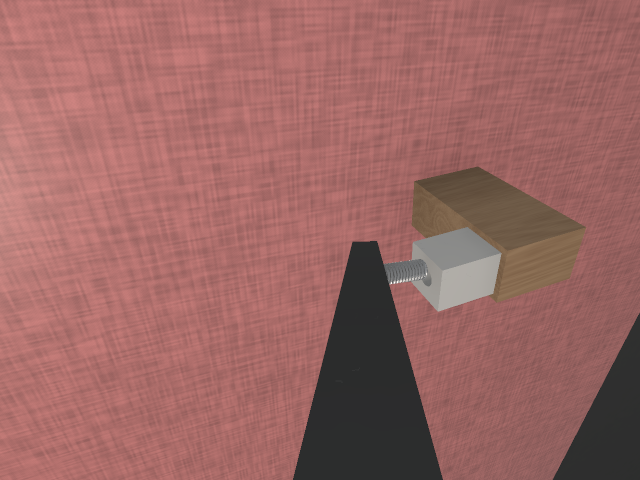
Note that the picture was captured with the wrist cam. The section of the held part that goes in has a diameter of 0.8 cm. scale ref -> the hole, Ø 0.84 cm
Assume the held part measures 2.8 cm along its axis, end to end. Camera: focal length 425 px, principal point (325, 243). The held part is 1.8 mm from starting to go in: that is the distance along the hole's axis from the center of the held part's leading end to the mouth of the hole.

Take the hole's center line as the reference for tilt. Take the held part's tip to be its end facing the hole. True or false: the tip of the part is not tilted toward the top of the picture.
True
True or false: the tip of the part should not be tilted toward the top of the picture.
False
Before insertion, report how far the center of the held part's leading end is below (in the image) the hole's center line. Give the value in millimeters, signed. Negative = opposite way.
-2.7
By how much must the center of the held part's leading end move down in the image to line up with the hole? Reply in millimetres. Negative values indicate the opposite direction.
2.7
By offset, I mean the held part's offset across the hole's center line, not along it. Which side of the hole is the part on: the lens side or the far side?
the lens side
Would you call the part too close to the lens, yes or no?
Yes
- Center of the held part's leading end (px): (422, 269)
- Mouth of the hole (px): (425, 275)
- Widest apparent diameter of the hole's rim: 22 px
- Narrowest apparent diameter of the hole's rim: 10 px
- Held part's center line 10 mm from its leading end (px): (399, 272)
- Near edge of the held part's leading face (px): (427, 267)
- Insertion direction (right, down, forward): [0.93, -0.24, 0.26]
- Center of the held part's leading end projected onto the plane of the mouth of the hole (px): (426, 268)
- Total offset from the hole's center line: 3.7 mm
